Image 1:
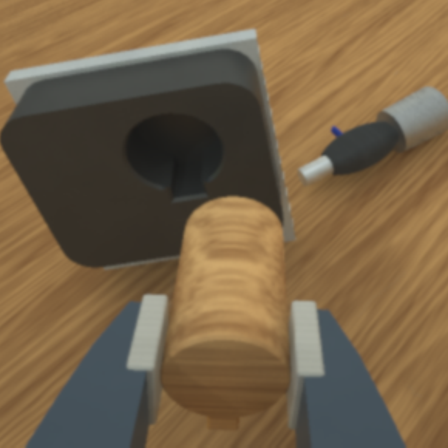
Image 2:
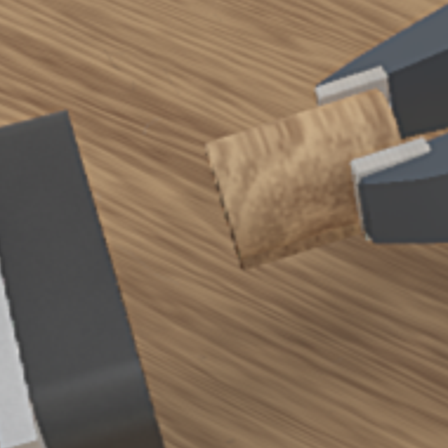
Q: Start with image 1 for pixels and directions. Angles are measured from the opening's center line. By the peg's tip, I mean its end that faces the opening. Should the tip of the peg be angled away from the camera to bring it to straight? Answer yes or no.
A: no
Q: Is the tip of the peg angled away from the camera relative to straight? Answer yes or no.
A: yes
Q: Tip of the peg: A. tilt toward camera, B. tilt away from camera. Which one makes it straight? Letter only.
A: A
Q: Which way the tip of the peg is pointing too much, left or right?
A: It points too much to the right.
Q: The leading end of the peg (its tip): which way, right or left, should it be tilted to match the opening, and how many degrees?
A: Left, 3.3°
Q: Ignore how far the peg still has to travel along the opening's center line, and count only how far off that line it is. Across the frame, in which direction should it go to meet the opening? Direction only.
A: left
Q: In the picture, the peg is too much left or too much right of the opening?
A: Too much right
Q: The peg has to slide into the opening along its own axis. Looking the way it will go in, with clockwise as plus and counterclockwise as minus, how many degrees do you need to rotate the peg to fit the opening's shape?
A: -13.6°
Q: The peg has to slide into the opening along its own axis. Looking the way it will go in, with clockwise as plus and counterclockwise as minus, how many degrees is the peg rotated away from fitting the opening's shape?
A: +13.6°
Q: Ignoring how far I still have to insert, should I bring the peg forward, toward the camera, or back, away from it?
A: I should bring it forward.
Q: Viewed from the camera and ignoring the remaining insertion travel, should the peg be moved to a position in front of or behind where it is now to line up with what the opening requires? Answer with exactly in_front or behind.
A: in_front
